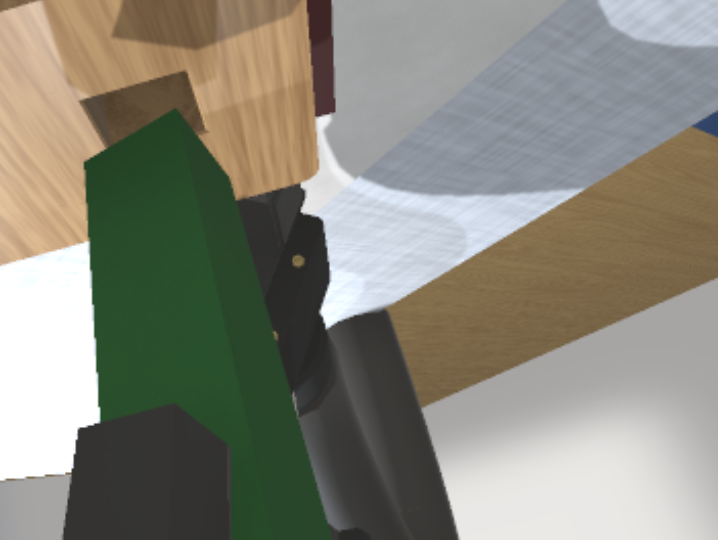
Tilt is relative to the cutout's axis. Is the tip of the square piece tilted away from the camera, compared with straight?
Yes
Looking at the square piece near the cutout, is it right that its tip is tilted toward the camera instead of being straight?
No
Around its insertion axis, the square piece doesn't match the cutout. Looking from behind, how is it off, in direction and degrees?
Counter-clockwise by 16°
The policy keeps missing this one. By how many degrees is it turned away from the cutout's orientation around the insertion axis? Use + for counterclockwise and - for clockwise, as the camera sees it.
16°
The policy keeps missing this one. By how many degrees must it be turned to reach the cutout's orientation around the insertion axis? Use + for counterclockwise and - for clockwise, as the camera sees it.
-16°
